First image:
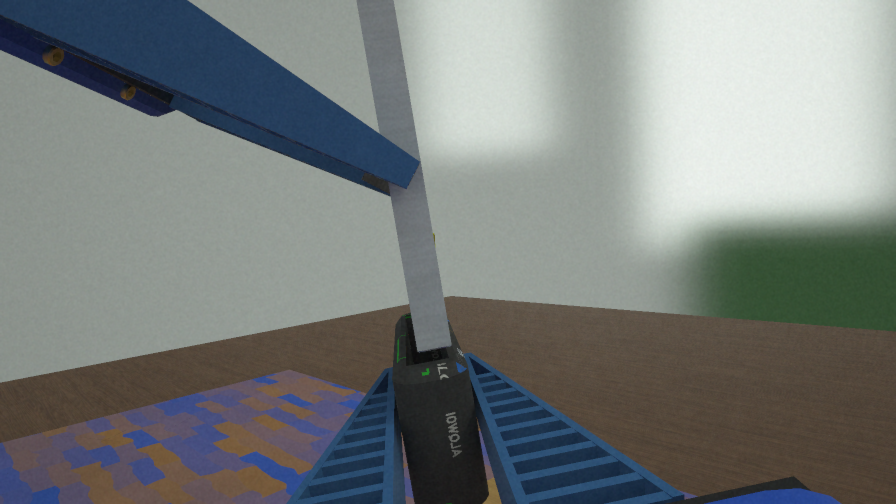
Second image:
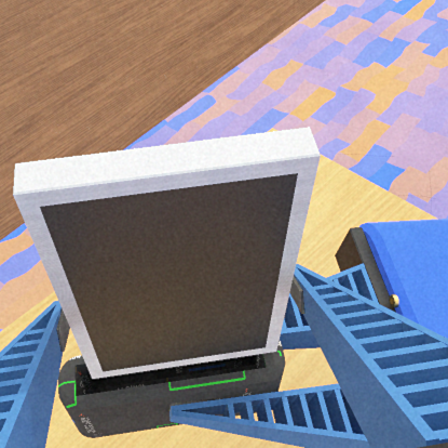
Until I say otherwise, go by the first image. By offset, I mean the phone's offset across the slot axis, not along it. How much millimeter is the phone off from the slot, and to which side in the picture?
2.1 mm to the right
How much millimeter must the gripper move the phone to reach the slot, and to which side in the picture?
2.1 mm to the left
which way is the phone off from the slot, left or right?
right
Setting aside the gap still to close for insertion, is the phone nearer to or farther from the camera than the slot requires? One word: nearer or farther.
nearer
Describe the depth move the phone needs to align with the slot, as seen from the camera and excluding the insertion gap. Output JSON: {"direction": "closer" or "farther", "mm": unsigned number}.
{"direction": "farther", "mm": 5.0}
